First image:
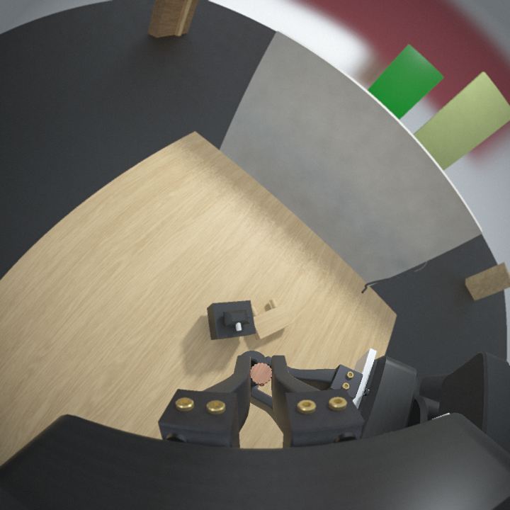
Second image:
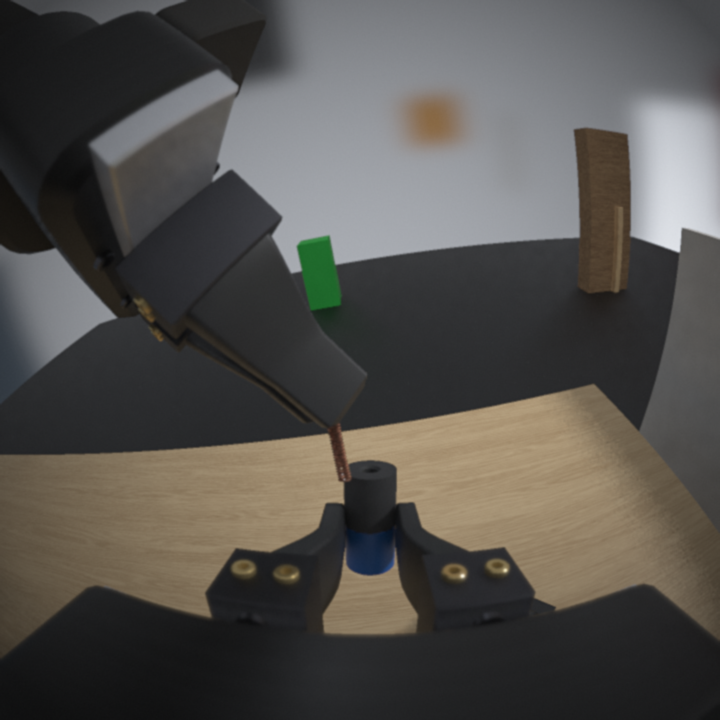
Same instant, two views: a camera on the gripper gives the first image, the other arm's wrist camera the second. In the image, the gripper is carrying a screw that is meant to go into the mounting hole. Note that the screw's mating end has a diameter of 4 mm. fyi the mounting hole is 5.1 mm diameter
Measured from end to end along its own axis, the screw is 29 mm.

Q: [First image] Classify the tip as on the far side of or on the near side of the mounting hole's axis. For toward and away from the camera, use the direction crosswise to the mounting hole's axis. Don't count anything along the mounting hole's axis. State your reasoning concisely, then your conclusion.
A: The first image: tip at [261, 383], mounting hole at [252, 364]
The second image: tip at [344, 479], mounting hole at [370, 469]
Let g be the gap along the axis, d the offset away from the first image's camera, and s the offset to the right in the first image
s ≈ 8.4 mm
In the first image it looks -8.8 mm out along the axis: 0.36 g + 0.93 d - 0.08 s = -8.8
In the second image it looks -3.2 mm out along the axis: 0.93 g + 0.07 d - 0.35 s = -3.2
Solving: g = 0.4 mm, d = -8.9 mm
Answer: Near side
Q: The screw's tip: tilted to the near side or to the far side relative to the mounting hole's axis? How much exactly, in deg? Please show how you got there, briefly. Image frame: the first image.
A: If it were straight, the screw would be seen about 18° from end-on
It's seen about 9° from end-on
Its rear end leans 18 - 9 = 9° to the near side, so its tip points to the far side
Answer: 9 deg to the far side
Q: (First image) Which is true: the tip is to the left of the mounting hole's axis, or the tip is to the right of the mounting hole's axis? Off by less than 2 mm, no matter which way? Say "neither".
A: Right
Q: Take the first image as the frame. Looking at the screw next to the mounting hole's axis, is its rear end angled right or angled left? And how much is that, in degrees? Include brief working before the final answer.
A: Tip at [261, 383]
20 mm back along its center line: [261, 376]
If it were straight, that would be at [267, 371]
The difference has a component of 4.0 px left
At about 2.15 px/mm, that's 4.0 / 2.15 = 1.9 mm
Its rear end leans asin(1.9 / 20) = 5° that way, so its tip points right
Answer: 5 deg left
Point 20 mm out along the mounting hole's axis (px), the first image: [256, 350]
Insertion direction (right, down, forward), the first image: [-0.12, 0.71, 0.69]
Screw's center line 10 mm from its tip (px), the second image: [337, 447]
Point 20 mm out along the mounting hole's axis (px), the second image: [369, 407]
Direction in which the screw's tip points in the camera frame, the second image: [0.19, 0.98, -0.01]
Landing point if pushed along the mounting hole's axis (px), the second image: [344, 481]
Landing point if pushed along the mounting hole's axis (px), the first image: [261, 383]
